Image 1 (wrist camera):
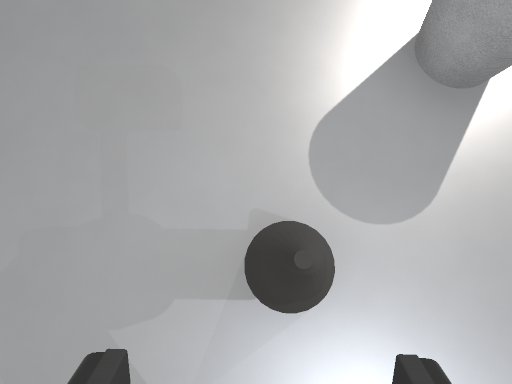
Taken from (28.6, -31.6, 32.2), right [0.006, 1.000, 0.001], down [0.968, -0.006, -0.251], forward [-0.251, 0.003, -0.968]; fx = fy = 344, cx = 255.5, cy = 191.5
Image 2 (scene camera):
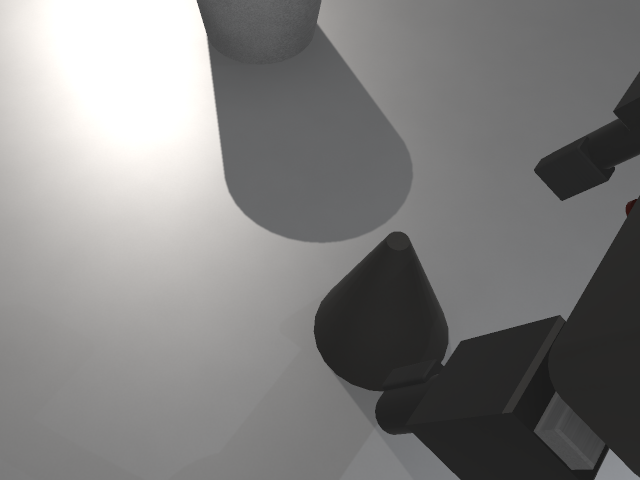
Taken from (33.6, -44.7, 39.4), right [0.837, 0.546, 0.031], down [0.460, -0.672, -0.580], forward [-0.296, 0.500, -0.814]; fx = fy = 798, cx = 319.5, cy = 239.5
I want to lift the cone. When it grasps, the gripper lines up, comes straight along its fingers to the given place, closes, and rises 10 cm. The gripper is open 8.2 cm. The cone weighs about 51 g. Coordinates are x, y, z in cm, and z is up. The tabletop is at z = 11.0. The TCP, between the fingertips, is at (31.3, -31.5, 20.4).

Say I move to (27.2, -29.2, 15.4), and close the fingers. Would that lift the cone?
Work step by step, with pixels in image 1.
Open fingertips: (221, 248) and (391, 252)
Their height above the table: 4.4 cm
Way in: clear.
The fingers overlap it by 2.0 cm from their tips.
Width at the pads: 2.2 cm
Once gripped, the pads press on it about 20° from head-on.
Weight: about 51 g
Center of mass: (292, 264)
The pads can hold that.
Answer: Yes.

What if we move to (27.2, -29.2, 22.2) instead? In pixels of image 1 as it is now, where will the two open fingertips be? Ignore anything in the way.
(197, 226) and (477, 231)

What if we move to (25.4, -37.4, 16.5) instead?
(42, 207) and (218, 211)
